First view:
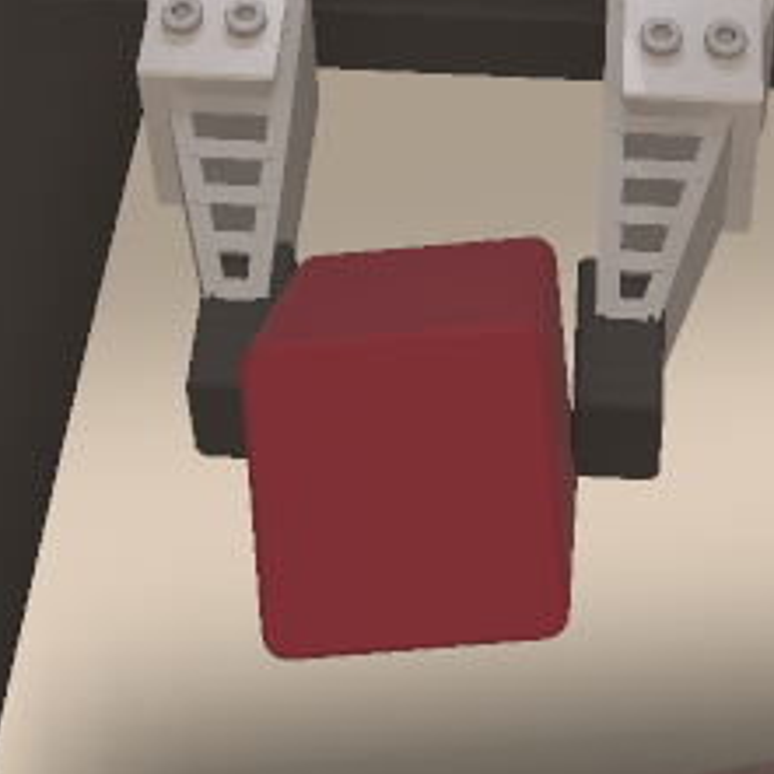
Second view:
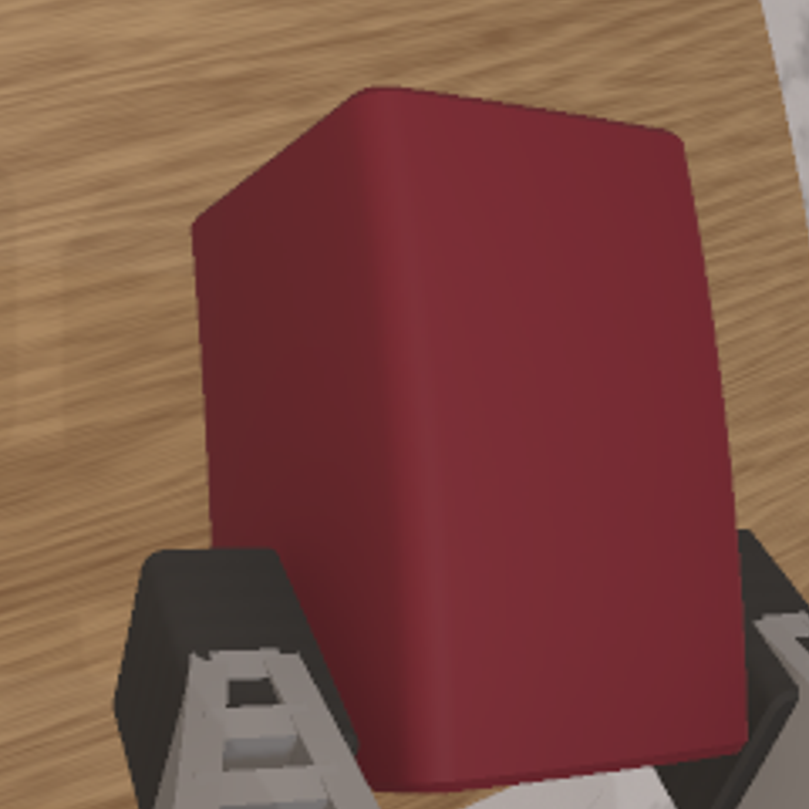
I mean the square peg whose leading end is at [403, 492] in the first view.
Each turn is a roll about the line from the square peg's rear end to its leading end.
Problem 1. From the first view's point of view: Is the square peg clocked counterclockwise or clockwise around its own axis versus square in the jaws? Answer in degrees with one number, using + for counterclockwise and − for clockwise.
8
